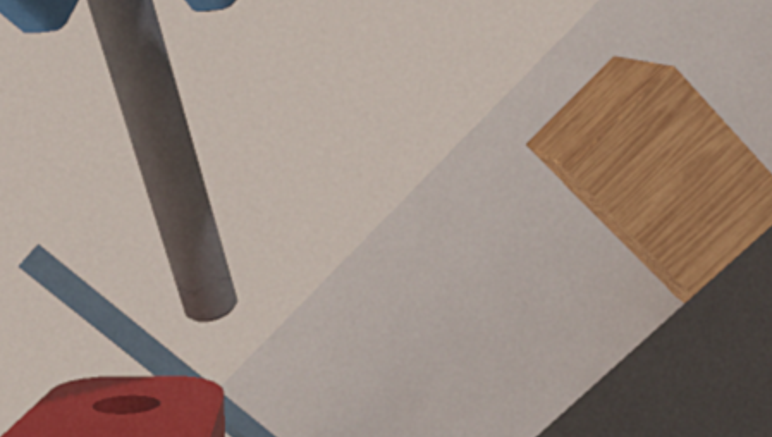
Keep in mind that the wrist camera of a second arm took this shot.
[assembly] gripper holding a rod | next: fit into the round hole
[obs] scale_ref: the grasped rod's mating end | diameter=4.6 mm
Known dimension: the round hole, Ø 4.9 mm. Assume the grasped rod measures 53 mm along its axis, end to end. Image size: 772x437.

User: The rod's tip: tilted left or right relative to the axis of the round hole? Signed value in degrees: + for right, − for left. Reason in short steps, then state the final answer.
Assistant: Tip at [213, 312]
20 mm back along its center line: [143, 79]
If it were straight, that would be at [209, 69]
The difference has a component of 66.9 px left
At about 12.88 px/mm, that's 66.9 / 12.88 = 5.2 mm
Its rear end leans asin(5.2 / 20) = 15° that way, so its tip points right
Answer: 15
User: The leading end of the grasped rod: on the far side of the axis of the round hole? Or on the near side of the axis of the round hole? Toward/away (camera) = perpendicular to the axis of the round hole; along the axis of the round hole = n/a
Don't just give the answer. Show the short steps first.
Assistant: Tip at [213, 312], round hole at [126, 404]
Gap along the axis ≈ 4.8 mm
Pushed straight in, it lands at [213, 367]
Its miss has a component of 33.7 px to the far side
Scale that way ≈ 3.25 px/mm
Offset = 33.7 / 3.25 = 10.4 mm
Answer: Far side
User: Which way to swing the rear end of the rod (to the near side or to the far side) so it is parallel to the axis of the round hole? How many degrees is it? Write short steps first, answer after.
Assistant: If it were straight, the rod would be seen about 80° from end-on
It's seen about 66° from end-on
Its rear end leans 80 - 66 = 14° to the near side, so its tip points to the far side
Answer: 14° to the far side
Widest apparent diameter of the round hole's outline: 69 px
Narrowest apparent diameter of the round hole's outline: 19 px
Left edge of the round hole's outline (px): [92, 405]
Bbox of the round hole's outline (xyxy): [92, 395, 161, 414]
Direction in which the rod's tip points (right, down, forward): [0.23, 0.89, 0.39]
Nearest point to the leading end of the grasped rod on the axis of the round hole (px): [124, 339]
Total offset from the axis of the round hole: 12.4 mm
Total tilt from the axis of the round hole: 20°
